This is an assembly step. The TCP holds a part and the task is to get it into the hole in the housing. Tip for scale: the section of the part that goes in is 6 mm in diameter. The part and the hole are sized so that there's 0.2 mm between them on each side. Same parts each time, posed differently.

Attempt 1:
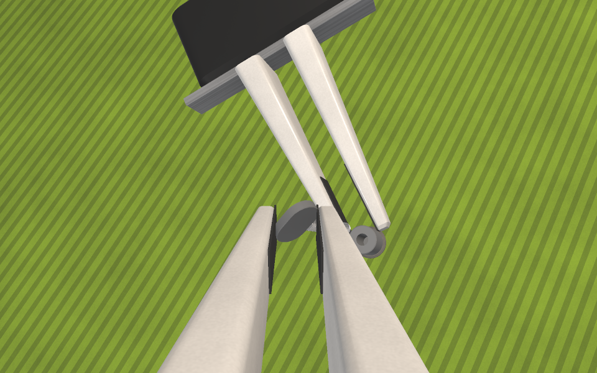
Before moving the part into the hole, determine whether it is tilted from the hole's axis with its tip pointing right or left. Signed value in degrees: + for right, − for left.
22

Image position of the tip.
(345, 229)

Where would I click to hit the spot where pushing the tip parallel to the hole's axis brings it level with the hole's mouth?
(358, 234)

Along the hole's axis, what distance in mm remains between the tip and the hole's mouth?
Can't tell exactly when looking along the axis: roughly 11 to 36 mm. A side view would settle it.

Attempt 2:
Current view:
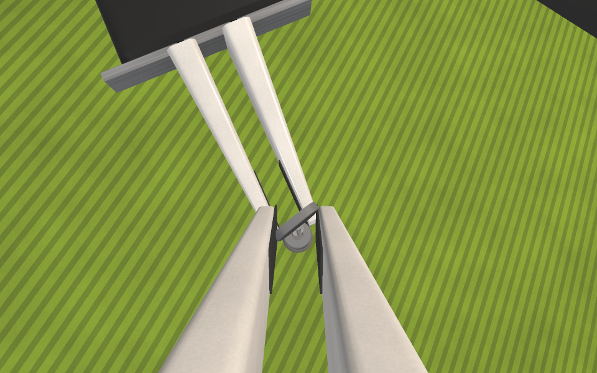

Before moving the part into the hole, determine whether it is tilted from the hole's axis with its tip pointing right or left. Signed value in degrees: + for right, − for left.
0

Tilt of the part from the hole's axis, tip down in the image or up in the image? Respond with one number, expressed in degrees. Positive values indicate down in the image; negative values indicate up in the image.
0

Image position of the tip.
(297, 229)

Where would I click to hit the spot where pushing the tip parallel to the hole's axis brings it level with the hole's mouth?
(297, 234)

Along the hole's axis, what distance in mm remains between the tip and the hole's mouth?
Can't tell exactly when looking along the axis: roughly 9 to 34 mm. A side view would settle it.

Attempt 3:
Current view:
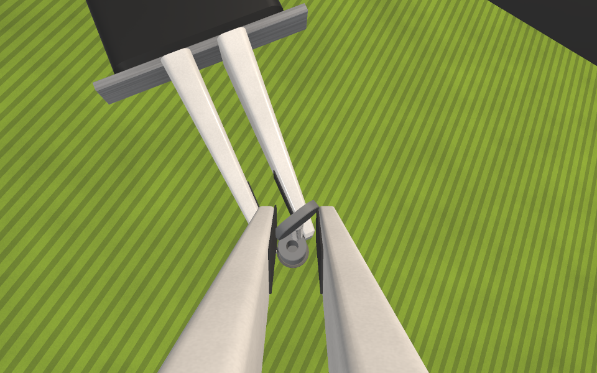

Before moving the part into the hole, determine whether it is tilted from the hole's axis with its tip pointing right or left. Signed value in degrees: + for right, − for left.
-1

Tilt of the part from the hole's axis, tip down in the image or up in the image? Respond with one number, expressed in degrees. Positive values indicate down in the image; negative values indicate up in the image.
0

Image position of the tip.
(296, 234)

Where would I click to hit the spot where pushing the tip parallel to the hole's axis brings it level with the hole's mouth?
(296, 240)

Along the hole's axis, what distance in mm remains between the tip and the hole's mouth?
Can't tell exactly when looking along the axis: roughly 0 to 24 mm. A side view would settle it.

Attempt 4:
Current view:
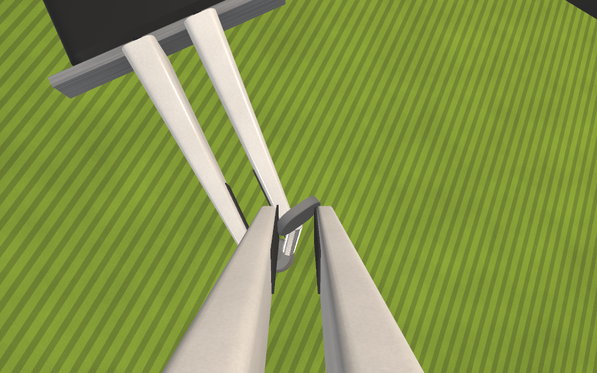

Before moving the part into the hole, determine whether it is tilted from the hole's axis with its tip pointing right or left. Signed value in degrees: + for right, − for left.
-8

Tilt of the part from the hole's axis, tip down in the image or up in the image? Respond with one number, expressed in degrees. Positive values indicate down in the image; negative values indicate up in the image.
22

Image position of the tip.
(288, 250)

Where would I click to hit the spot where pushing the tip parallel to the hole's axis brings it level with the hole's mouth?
(288, 250)

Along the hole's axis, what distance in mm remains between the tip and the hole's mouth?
Can't tell exactly when looking along the axis: roughly 0 to 10 mm. A side view would settle it.

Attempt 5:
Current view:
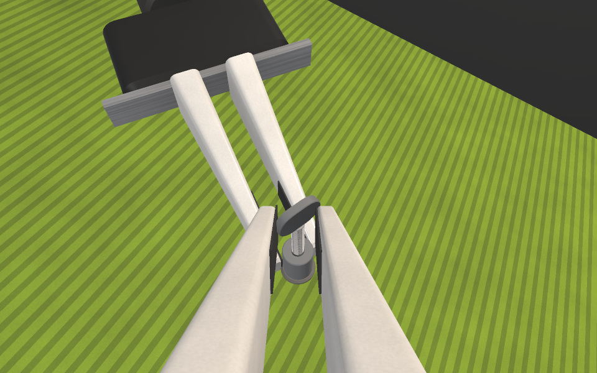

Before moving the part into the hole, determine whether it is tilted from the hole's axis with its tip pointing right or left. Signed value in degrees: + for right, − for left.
0

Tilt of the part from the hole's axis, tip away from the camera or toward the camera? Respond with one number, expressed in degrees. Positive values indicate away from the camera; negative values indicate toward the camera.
0

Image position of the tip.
(297, 249)

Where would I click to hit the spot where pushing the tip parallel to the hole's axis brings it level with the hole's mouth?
(297, 250)

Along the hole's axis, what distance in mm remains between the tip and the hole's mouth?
0.9 mm

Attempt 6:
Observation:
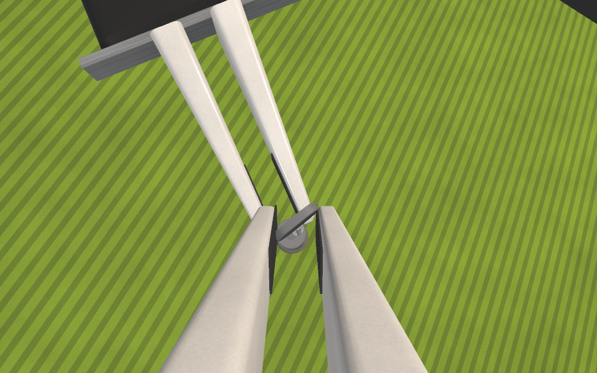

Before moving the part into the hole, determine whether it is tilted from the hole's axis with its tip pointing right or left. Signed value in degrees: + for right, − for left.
0

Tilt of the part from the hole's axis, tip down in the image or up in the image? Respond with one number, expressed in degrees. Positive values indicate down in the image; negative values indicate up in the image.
0

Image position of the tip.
(297, 229)

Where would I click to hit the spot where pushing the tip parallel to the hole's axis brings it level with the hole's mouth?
(297, 231)

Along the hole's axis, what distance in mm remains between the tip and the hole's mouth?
Can't tell exactly when looking along the axis: roughly 0 to 14 mm. A side view would settle it.

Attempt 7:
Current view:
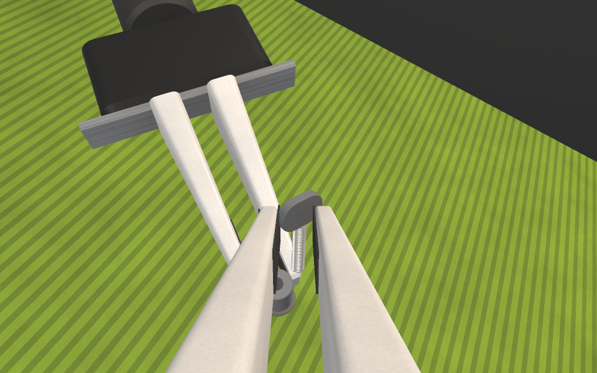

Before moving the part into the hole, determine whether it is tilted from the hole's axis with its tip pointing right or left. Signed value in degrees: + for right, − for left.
-2

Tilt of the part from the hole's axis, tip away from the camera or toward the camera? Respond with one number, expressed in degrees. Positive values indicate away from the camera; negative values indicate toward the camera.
-21

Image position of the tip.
(297, 268)

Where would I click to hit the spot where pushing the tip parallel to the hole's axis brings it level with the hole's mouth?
(297, 273)

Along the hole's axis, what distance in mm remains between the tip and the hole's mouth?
6.2 mm
